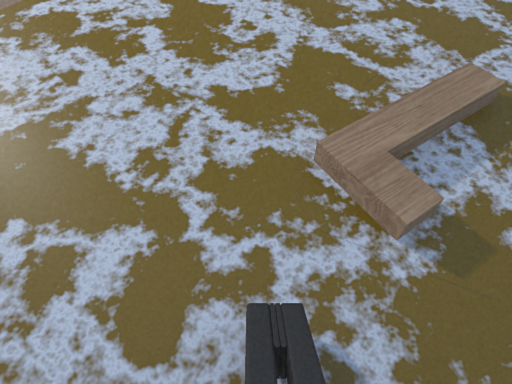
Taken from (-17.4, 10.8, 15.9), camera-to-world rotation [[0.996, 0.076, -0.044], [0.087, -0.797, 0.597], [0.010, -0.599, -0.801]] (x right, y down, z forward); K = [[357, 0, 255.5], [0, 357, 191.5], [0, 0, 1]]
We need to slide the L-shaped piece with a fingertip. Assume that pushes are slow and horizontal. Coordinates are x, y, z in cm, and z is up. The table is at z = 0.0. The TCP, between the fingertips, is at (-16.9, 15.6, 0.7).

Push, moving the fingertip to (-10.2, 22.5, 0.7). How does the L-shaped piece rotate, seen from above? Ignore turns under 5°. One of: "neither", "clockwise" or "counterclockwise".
counterclockwise

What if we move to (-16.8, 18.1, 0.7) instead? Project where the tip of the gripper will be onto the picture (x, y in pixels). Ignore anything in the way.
(281, 262)

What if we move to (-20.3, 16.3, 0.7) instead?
(197, 294)
